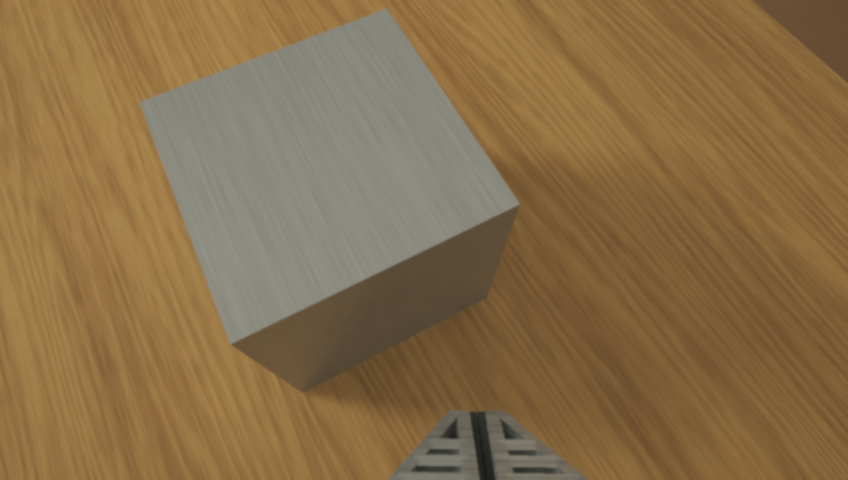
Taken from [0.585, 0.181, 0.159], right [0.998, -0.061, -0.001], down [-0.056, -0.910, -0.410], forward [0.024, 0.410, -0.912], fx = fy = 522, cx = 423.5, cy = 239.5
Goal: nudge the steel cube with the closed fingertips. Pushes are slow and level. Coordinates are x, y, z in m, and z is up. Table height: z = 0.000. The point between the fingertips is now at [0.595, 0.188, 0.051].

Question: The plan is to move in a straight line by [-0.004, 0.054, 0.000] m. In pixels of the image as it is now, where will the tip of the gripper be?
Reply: [434, 189]

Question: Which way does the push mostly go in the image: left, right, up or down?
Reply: up

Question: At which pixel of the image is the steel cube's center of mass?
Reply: [341, 215]

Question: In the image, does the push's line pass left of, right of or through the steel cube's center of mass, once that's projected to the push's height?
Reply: Right of it

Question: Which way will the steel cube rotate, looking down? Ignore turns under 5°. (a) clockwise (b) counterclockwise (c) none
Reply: b
